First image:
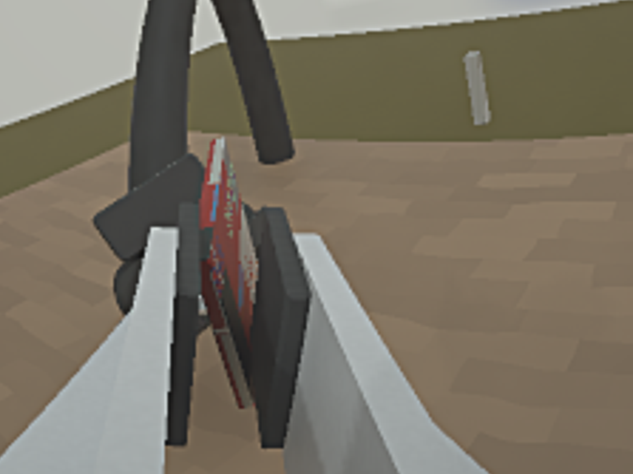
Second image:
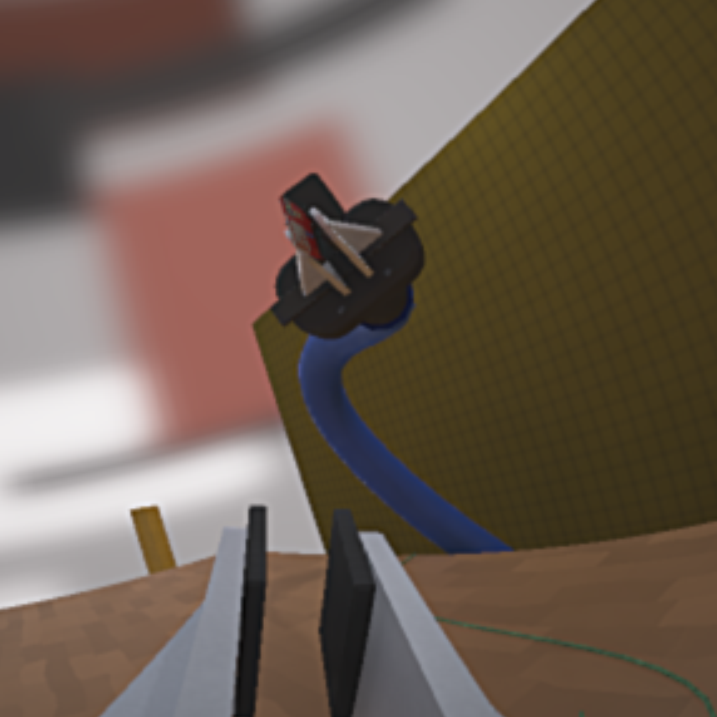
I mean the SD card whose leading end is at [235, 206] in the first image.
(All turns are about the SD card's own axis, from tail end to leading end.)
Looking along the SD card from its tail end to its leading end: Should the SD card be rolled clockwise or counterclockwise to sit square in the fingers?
clockwise
